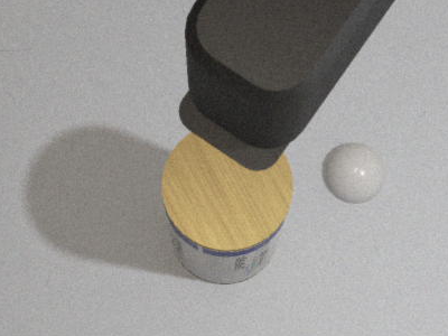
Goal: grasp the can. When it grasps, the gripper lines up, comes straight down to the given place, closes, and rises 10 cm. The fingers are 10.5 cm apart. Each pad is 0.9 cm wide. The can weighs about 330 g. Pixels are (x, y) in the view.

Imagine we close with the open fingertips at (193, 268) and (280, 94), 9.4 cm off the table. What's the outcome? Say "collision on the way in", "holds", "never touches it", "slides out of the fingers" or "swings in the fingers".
holds
